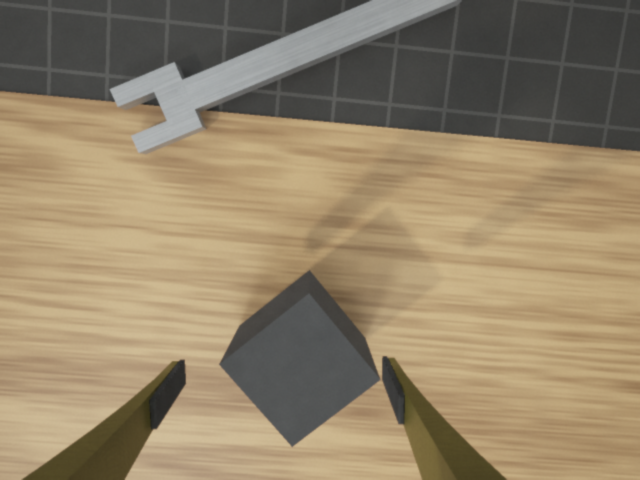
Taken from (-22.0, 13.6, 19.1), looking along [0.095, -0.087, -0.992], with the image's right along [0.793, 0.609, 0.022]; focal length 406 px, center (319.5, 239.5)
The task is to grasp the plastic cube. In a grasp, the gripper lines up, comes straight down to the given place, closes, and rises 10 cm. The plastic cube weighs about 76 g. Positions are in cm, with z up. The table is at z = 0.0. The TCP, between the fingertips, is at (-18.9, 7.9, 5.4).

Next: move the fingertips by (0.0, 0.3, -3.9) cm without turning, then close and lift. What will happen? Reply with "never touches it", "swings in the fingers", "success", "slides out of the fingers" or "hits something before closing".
slides out of the fingers

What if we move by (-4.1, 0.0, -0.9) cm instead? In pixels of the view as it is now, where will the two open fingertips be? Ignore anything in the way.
(99, 295) and (289, 292)

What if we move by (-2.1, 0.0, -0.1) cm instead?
(138, 335) and (335, 332)

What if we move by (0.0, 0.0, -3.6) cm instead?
(211, 334) and (367, 331)

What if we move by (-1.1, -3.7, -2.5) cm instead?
(130, 396) and (295, 393)
